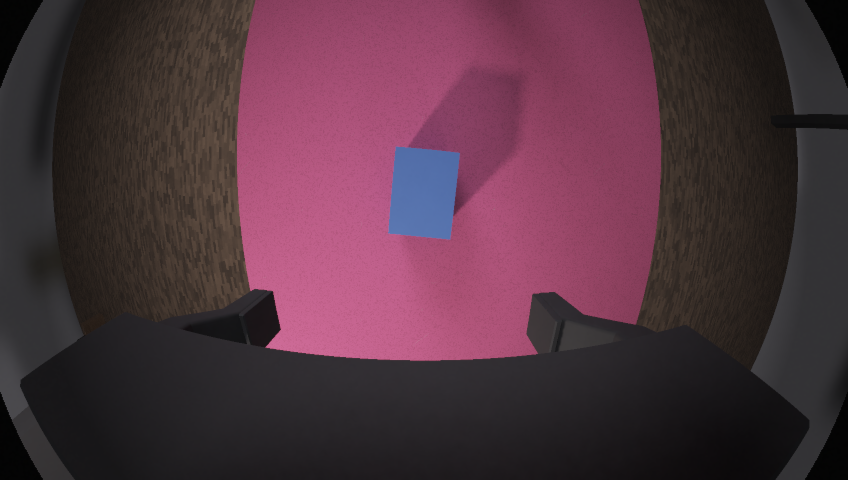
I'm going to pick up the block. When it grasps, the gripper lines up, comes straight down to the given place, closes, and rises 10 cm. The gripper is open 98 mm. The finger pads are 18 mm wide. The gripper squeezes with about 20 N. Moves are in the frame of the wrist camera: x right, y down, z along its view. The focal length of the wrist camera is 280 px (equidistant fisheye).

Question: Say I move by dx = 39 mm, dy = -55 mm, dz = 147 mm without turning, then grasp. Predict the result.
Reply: A finger hits the block on the way in.

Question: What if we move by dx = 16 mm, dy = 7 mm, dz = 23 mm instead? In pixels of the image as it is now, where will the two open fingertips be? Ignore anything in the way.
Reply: [333, 315] and [542, 313]

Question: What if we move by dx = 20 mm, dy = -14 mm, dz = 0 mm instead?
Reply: [321, 276] and [576, 274]

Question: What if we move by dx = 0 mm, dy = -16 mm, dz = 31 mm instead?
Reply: [305, 264] and [507, 265]

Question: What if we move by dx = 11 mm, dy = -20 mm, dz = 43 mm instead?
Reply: [333, 256] and [519, 256]
